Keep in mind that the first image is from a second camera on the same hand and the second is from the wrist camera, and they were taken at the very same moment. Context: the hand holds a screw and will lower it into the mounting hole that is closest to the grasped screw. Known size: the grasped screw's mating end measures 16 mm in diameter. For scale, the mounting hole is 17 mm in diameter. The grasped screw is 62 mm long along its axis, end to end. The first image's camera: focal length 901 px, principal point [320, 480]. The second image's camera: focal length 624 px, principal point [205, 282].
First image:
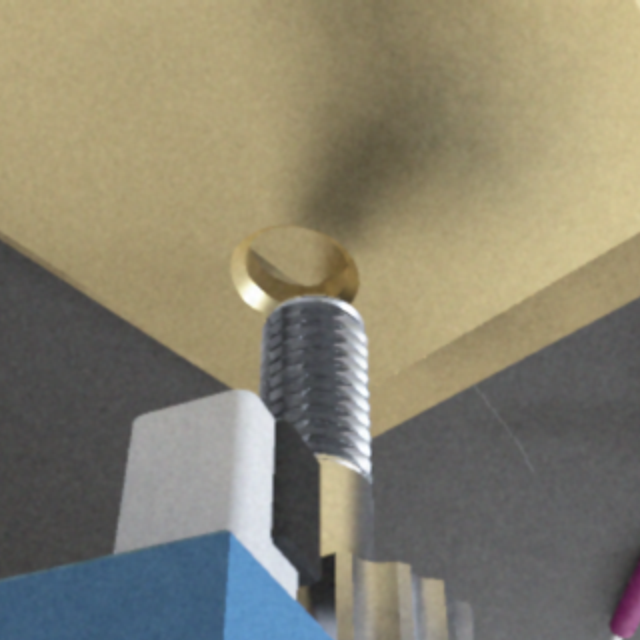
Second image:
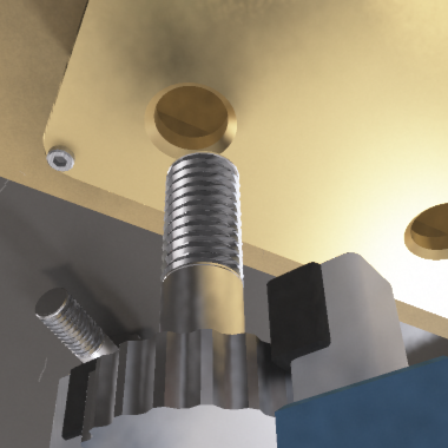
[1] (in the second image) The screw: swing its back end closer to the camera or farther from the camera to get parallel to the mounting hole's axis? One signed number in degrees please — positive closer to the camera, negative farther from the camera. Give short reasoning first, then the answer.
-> If it were straight, the screw would be seen about 39° from end-on
It's seen about 46° from end-on
Its back end leans 46 - 39 = 7° farther from the camera, so its leading end points closer to the camera
Answer: 7

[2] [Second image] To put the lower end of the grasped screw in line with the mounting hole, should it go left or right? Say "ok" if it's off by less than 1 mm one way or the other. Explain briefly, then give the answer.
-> Leading end at [202, 175], mounting hole at [190, 124]
Gap along the axis ≈ 13.1 mm
Pushed straight in, it lands at [205, 139]
Its miss has a component of 16.5 px right
Scale that way ≈ 4.39 px/mm
Offset = 16.5 / 4.39 = 3.8 mm
Answer: left

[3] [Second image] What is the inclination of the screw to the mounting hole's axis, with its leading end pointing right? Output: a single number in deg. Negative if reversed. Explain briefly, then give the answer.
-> Leading end at [202, 175]
50 mm back along its center line: [201, 387]
If it were straight, that would be at [186, 370]
The difference has a component of 18.0 px right
At about 5.97 px/mm, that's 18.0 / 5.97 = 3.0 mm
Its back end leans asin(3.0 / 50) = 3° that way, so its leading end points left
Answer: -3

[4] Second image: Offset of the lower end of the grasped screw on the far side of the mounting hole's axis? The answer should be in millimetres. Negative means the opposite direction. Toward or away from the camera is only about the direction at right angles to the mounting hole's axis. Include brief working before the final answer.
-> The second image: leading end at [202, 175], mounting hole at [190, 124]
The first image: leading end at [314, 330], mounting hole at [294, 276]
Let g be the gap along the axis, d the offset away from the second image's camera, and s the offset to the right in the second image
s ≈ 3.8 mm
In the second image it looks 10.4 mm out along the axis: 0.57 g + 0.82 d - 0.02 s = 10.4
In the first image it looks 4.5 mm across the axis (right is positive): 0.98 d + 0.22 s = 4.5
Solving: g = 13.0 mm, d = 3.7 mm
Answer: 3.7
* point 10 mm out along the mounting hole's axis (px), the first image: [285, 321]
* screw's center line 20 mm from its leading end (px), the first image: [313, 435]
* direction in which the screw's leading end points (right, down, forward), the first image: [0.00, -0.82, 0.57]
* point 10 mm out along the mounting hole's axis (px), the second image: [187, 151]
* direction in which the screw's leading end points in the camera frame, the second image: [0.00, -0.82, 0.57]
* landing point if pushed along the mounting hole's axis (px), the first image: [324, 270]
